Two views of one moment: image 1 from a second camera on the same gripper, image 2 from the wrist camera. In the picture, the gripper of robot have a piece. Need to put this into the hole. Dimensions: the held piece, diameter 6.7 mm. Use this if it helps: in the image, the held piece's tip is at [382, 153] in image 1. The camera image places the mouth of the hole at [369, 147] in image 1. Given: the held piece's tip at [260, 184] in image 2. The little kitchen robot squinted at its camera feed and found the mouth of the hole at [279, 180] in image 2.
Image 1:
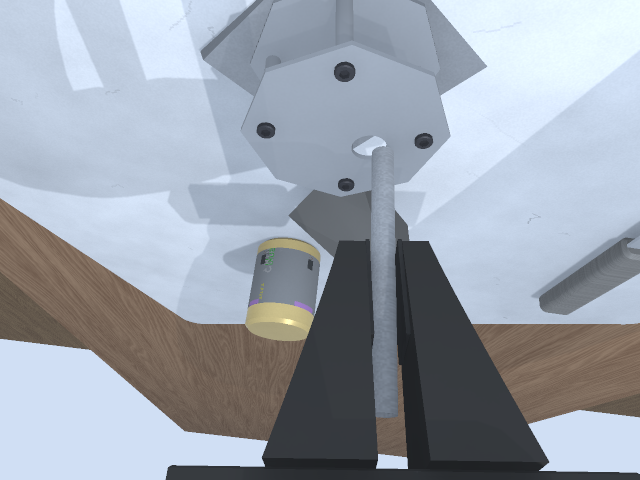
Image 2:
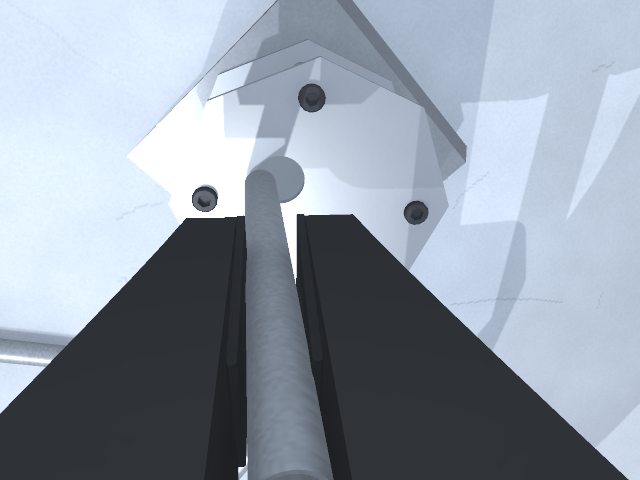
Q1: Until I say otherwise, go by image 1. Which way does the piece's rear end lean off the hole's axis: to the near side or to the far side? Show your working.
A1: Tip at [382, 153]
50 mm back along its center line: [383, 306]
If it were straight, that would be at [390, 302]
The difference has a component of 4.2 px to the far side
At about 1.62 px/mm, that's 4.2 / 1.62 = 2.6 mm
Its rear end leans asin(2.6 / 50) = 3° that way, so its tip points to the near side
Final answer: far side
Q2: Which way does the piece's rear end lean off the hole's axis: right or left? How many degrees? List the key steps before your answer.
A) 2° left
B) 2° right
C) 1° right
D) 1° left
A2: Tip at [382, 153]
50 mm back along its center line: [383, 306]
If it were straight, that would be at [390, 302]
The difference has a component of 7.7 px left
At about 3.92 px/mm, that's 7.7 / 3.92 = 2.0 mm
Its rear end leans asin(2.0 / 50) = 2° that way, so its tip points right
Final answer: A
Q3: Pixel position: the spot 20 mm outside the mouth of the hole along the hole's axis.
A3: [370, 200]
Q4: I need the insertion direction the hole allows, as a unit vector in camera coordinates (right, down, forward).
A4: [0.02, -0.85, 0.52]
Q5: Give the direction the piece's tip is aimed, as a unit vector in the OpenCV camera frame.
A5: [0.06, -0.88, 0.48]
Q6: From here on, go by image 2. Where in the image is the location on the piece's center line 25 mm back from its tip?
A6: [265, 231]
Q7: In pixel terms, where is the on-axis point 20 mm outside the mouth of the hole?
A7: [283, 219]
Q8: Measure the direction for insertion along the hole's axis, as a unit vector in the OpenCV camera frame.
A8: [-0.10, -0.46, 0.88]
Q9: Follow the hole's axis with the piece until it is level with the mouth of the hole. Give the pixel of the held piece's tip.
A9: [260, 181]
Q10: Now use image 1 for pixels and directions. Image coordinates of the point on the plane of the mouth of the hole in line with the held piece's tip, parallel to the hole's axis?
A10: [382, 147]
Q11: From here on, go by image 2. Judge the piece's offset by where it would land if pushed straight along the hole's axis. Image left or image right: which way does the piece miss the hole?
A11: Image left
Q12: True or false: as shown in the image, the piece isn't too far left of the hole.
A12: False
